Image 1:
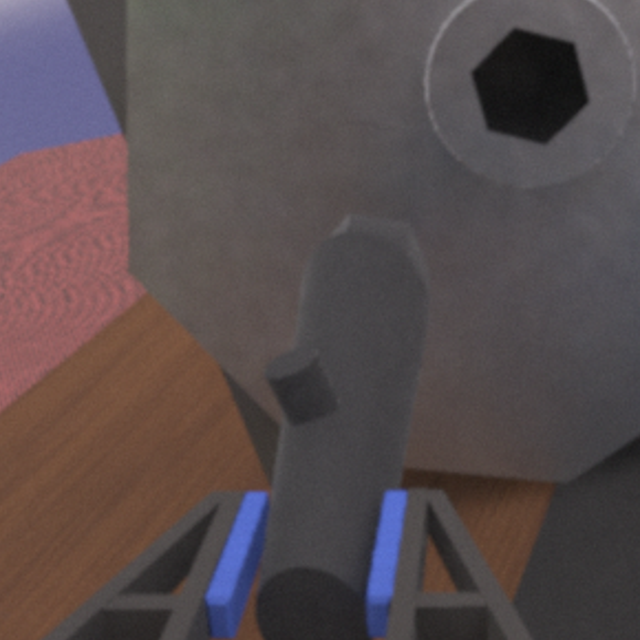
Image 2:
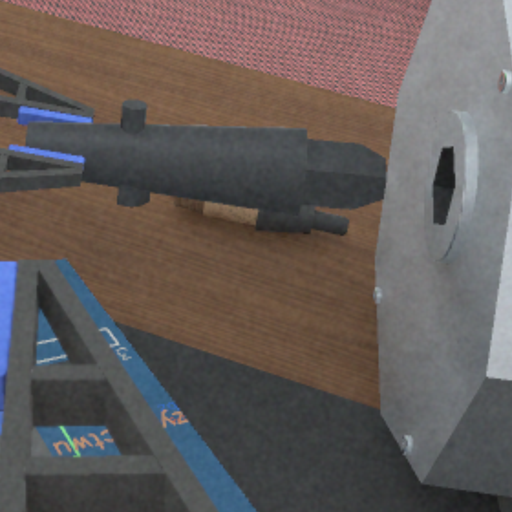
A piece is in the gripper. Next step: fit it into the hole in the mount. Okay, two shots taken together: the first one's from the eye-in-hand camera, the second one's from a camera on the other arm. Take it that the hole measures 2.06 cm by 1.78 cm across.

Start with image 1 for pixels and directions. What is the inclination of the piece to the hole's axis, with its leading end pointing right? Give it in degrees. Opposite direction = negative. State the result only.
-1

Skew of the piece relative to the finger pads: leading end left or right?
Left

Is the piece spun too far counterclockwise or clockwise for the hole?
Counterclockwise

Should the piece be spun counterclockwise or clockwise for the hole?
Clockwise
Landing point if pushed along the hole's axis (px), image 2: (407, 182)
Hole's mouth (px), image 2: (443, 185)

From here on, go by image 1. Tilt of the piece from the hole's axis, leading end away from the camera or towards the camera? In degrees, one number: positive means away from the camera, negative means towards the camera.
-2
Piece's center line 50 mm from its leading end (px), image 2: (190, 162)
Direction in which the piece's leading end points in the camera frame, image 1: [-0.03, -0.44, 0.90]

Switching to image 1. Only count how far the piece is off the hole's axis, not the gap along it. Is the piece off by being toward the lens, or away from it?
Away from the lens, 28.2 mm.
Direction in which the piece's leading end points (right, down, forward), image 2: [0.99, 0.09, -0.07]
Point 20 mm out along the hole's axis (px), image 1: (535, 118)
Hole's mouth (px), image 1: (530, 87)
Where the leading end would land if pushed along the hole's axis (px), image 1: (378, 234)
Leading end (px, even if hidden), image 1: (375, 247)
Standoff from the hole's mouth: 6.5 mm
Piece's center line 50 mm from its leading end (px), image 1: (350, 399)
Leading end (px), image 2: (382, 179)
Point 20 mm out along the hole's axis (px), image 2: (356, 173)

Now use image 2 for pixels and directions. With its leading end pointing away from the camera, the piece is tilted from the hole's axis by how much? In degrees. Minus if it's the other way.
-1
